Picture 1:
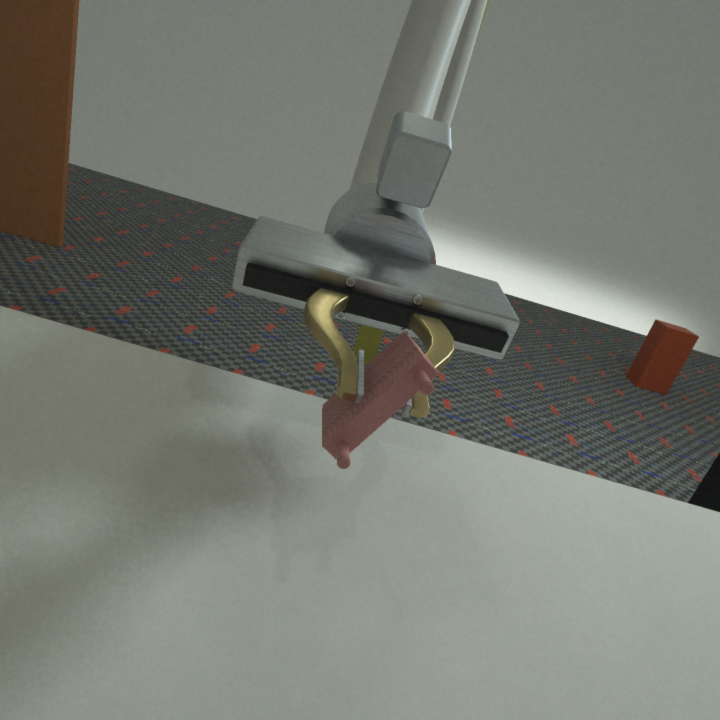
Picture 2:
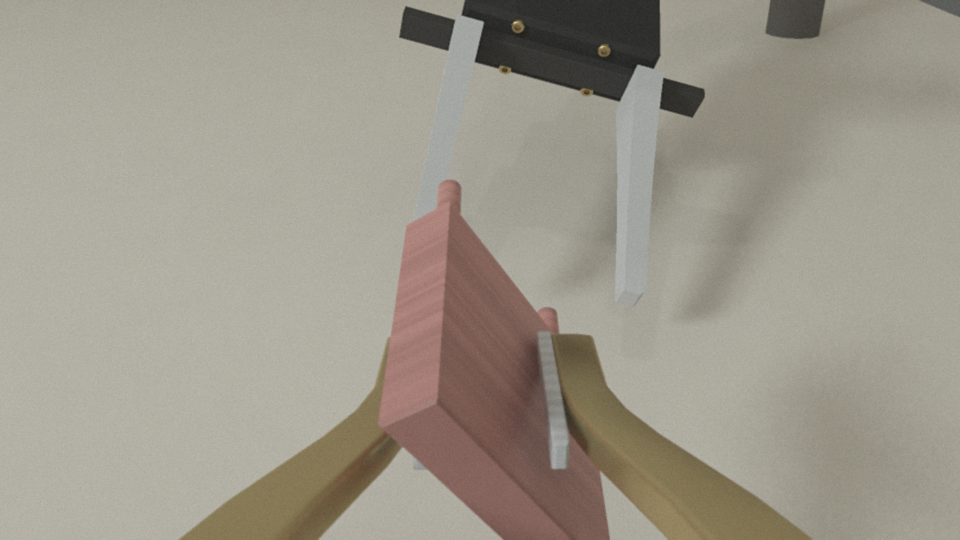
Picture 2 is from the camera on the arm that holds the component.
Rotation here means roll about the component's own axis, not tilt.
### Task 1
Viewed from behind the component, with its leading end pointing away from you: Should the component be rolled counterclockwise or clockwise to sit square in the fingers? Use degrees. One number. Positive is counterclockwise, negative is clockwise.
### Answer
-32
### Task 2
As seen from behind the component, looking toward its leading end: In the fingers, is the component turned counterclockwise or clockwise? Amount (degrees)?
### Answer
32° counterclockwise
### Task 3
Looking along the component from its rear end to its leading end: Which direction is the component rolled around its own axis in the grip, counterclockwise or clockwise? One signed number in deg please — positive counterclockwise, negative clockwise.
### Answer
+32
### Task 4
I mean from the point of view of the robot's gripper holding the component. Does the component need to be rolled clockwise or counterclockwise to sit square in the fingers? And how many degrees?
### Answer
32° clockwise
